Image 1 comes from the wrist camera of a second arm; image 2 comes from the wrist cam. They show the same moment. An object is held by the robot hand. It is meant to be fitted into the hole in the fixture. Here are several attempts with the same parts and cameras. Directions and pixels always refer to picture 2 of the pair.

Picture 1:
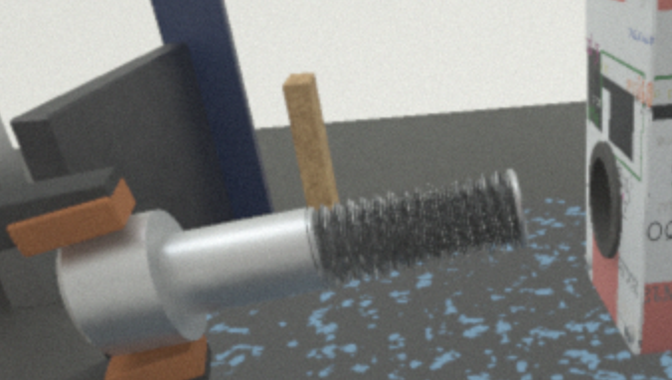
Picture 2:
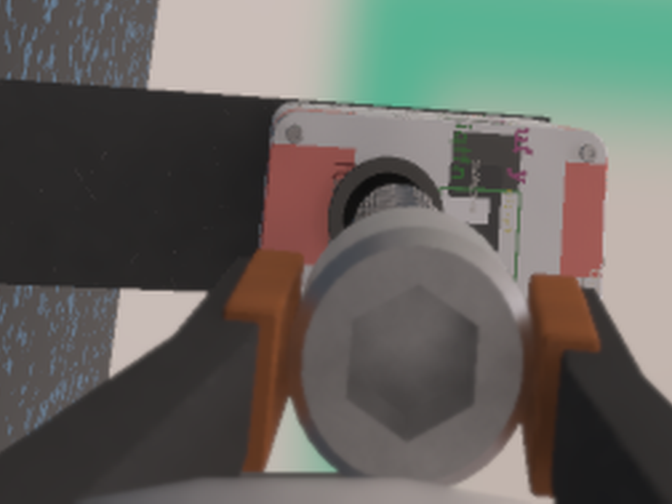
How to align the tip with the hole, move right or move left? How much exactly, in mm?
0.0 mm
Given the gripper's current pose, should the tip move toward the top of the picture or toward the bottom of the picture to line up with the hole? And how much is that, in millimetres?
Down, 0.2 mm
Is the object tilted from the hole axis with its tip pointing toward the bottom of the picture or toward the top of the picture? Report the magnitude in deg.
0°
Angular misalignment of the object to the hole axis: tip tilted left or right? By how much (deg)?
Right, 6°
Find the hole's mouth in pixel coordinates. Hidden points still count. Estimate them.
[386, 217]

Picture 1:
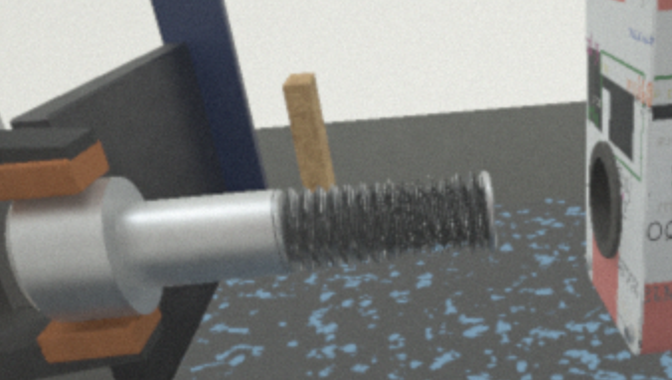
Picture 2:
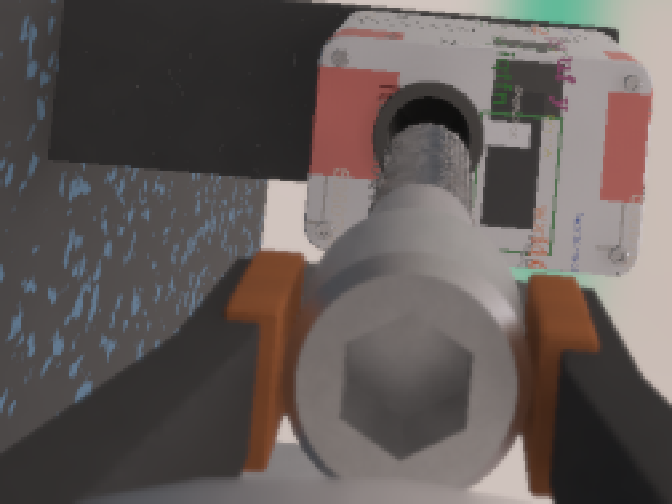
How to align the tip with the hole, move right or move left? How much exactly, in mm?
0.0 mm
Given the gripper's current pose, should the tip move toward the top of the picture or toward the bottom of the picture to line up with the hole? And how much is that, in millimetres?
0.0 mm
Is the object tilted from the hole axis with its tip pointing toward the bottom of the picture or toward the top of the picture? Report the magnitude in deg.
0°
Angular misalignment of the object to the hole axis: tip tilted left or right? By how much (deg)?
0°
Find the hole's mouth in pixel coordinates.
[428, 138]

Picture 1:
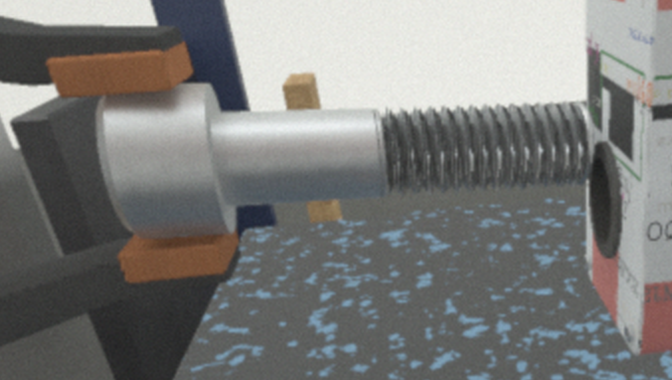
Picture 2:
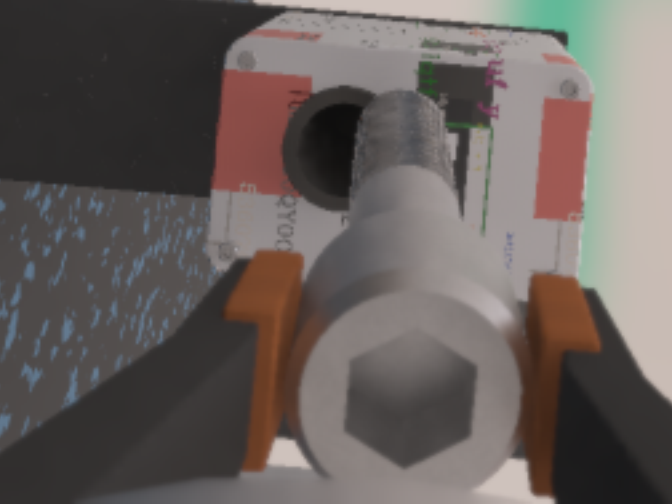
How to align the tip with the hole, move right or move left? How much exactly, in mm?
Left, 13.1 mm
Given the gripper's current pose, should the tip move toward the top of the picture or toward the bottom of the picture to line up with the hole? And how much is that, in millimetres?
Down, 4.9 mm
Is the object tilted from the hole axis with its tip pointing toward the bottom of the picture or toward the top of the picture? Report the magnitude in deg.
Up, 6°
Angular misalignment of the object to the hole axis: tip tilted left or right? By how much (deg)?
Left, 3°
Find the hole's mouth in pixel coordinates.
[343, 150]

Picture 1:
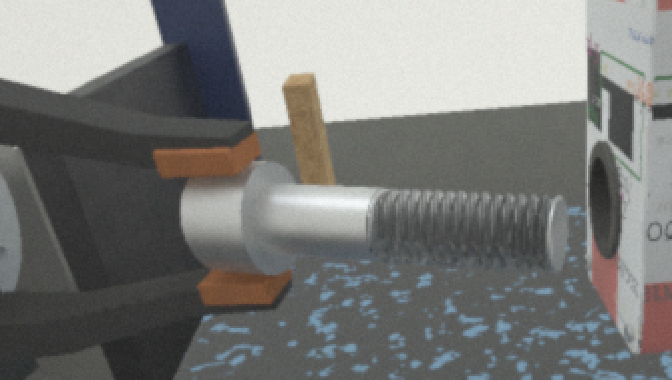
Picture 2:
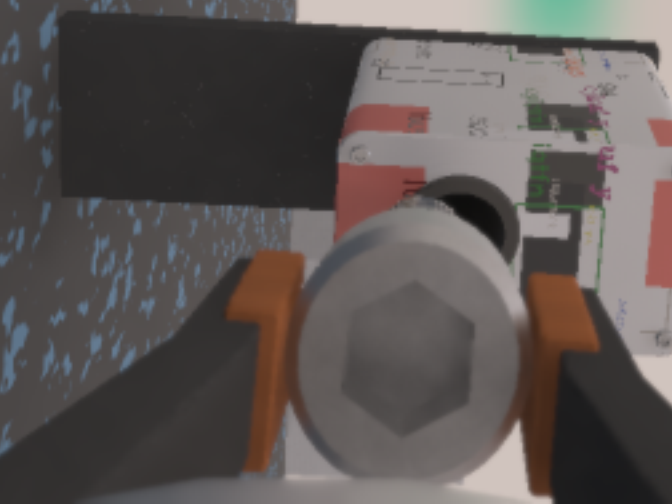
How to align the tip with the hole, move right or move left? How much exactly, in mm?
Right, 8.9 mm
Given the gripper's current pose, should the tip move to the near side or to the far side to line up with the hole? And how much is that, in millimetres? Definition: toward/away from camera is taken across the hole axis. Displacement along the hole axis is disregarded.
Far side, 3.5 mm
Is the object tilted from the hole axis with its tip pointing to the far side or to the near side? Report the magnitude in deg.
Far side, 24°
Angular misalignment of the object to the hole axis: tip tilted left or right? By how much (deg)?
Left, 1°
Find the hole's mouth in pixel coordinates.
[459, 234]
